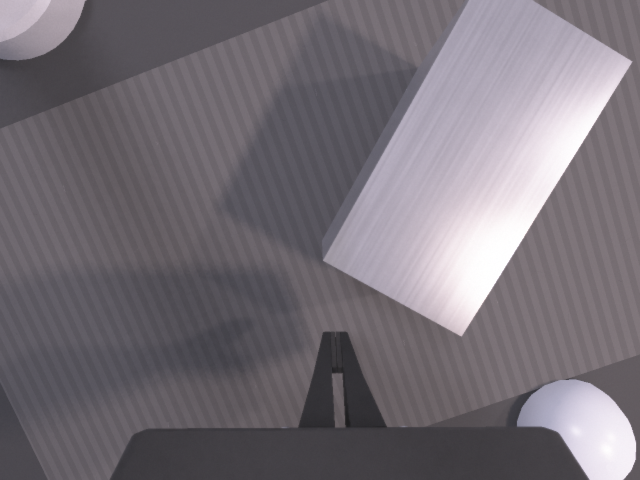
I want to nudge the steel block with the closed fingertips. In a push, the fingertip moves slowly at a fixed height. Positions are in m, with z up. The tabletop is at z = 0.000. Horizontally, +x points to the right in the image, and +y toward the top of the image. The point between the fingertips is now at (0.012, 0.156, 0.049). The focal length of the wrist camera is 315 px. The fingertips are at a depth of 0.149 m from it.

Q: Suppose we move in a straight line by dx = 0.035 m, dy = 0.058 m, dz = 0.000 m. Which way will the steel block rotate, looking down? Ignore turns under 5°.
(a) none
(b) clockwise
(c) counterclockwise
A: a

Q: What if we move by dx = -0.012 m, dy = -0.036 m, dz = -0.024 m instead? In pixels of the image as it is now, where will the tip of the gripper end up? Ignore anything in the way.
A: (311, 379)

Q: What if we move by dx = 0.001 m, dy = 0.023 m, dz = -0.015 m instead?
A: (336, 278)

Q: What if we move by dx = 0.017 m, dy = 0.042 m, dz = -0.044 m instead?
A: (361, 237)

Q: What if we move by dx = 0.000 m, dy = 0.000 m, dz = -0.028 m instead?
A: (332, 314)
